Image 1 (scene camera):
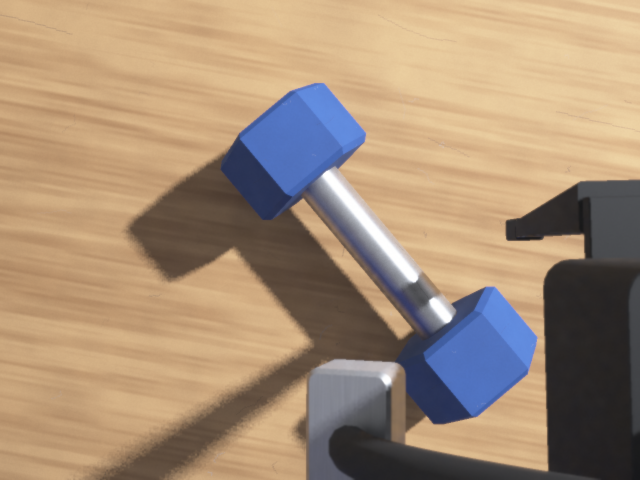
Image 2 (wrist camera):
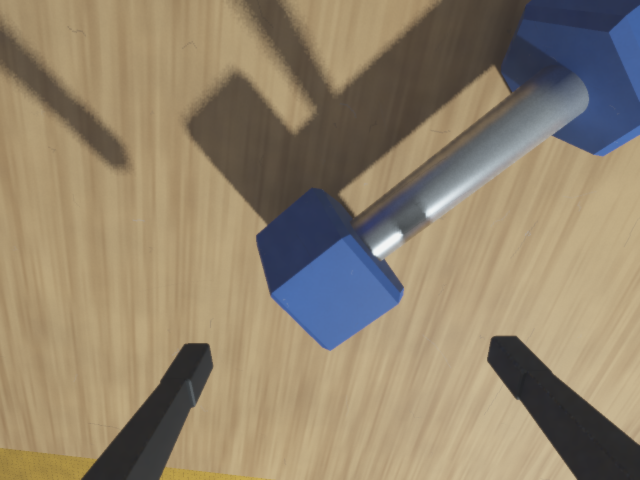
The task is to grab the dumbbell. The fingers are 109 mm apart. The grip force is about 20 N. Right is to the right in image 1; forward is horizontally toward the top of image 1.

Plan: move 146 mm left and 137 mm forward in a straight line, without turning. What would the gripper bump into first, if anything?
Nothing
